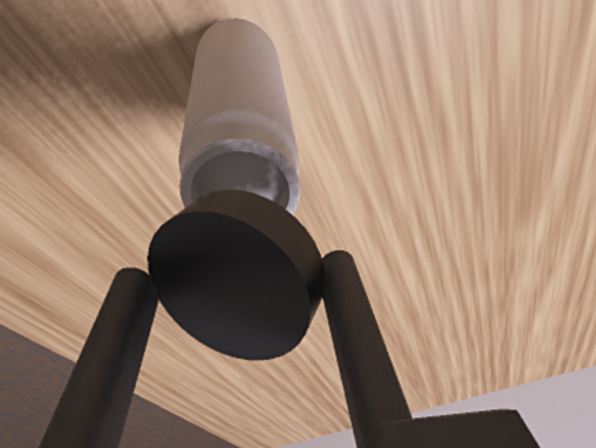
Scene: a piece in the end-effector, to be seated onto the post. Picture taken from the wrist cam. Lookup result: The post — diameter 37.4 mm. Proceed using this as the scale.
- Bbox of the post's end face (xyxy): [181, 142, 297, 238]
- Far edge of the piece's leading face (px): [243, 324]

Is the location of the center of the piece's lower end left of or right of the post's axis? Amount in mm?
1.3 mm right

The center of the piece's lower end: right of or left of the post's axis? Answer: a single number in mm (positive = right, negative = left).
+1.3
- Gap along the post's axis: 31.1 mm
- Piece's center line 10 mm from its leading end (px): [230, 288]

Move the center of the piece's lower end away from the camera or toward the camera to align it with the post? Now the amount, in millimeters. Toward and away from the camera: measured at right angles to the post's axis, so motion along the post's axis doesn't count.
0.3 mm away
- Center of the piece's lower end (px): [248, 267]
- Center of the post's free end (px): [241, 196]
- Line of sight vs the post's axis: 36°
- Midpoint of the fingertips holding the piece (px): [238, 278]

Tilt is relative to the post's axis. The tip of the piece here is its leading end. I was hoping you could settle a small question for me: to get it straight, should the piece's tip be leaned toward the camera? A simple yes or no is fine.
Yes
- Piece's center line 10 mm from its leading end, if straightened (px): [249, 296]
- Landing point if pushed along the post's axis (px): [245, 195]

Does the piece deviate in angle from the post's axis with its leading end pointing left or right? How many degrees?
26° right

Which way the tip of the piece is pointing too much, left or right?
It points too much to the right.
